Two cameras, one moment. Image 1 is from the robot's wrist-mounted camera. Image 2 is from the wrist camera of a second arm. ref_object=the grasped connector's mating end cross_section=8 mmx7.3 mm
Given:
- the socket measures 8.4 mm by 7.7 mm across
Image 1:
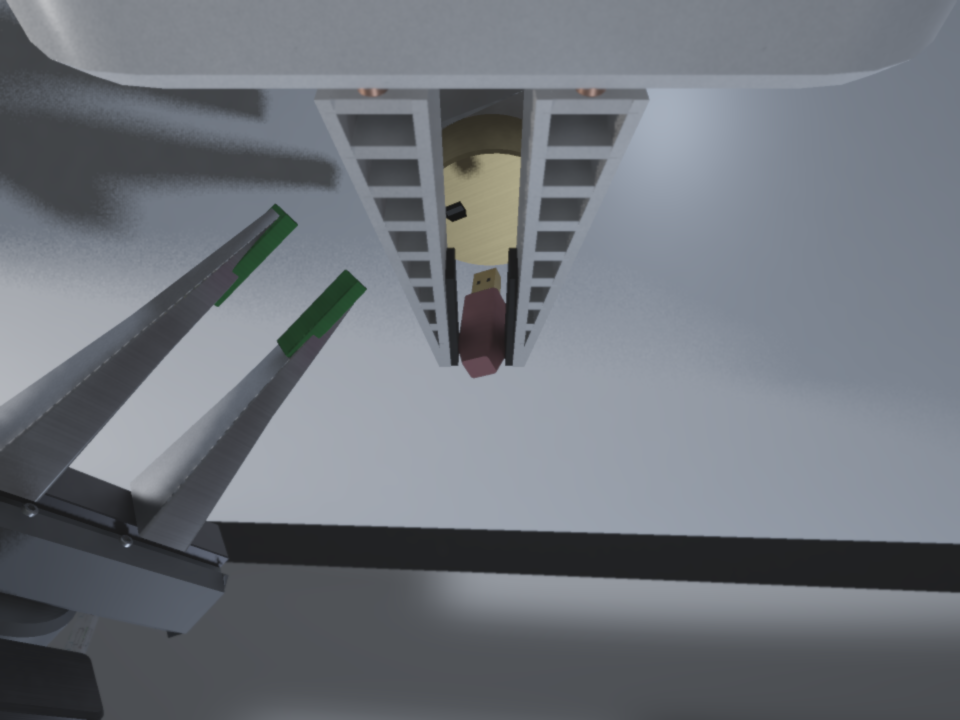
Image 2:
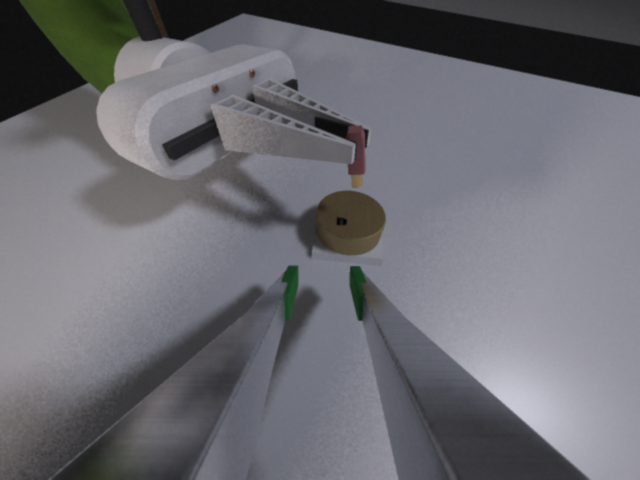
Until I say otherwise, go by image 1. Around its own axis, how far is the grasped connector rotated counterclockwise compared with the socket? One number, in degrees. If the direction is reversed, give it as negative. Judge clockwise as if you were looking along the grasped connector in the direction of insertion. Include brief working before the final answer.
Across its tip, its midline runs from (478, 281) to (500, 275)
Matched to the socket, that would run from (478, 281) to (500, 274)
So it's rolled about 2° clockwise
Answer: -2
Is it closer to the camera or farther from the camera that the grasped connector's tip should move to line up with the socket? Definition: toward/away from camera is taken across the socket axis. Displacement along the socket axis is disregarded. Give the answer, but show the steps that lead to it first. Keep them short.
Image 1: tip at (489, 278), socket at (454, 212)
Image 2: tip at (357, 184), socket at (341, 221)
Let g be the gap along the axis, d the offset away from image 1's camera, and s the offset to the right in image 1
s ≈ 11.4 mm
In image 1 it looks 21.3 mm out along the axis: 0.67 g + 0.74 d - 0.03 s = 21.3
In image 2 it looks 27.2 mm out along the axis: 0.7 g - 0.26 d + 0.67 s = 27.2
Solving: g = 29.0 mm, d = 3.0 mm
Answer: closer
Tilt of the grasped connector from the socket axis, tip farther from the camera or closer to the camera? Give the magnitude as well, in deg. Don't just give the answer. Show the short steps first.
Tip at (489, 278)
30 mm back along its center line: (482, 342)
If it were straight, that would be at (492, 352)
The difference has a component of 8.8 px closer to the camera
At about 1.88 px/mm, that's 8.8 / 1.88 = 4.7 mm
Its tail end leans asin(4.7 / 30) = 9° that way, so its tip points farther from the camera
Answer: farther, 9°
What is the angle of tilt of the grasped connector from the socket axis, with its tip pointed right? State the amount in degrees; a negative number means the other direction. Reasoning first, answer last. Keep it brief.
Tip at (489, 278)
30 mm back along its center line: (482, 342)
If it were straight, that would be at (492, 352)
The difference has a component of 10.6 px left
At about 3.3 px/mm, that's 10.6 / 3.3 = 3.2 mm
Its tail end leans asin(3.2 / 30) = 6° that way, so its tip points right
Answer: 6
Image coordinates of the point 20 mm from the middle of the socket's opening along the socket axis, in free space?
(454, 253)
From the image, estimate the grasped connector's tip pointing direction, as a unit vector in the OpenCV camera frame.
[0.08, -0.73, 0.68]
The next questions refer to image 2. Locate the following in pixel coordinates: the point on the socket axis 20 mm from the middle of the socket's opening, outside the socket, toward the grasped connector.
(344, 201)
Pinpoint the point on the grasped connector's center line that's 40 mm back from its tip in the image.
(355, 129)
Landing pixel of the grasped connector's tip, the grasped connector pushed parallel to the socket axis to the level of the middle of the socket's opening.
(351, 214)
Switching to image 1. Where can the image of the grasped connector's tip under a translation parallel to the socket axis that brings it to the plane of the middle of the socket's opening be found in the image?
(486, 217)
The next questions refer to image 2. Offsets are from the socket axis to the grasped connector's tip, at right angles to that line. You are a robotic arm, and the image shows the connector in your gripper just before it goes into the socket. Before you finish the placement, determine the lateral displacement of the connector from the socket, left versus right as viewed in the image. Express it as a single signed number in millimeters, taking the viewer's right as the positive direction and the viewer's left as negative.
+6.3 mm
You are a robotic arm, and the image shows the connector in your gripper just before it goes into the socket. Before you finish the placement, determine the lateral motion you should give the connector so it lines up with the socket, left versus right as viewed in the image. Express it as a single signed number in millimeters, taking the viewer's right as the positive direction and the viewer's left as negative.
-6.3 mm
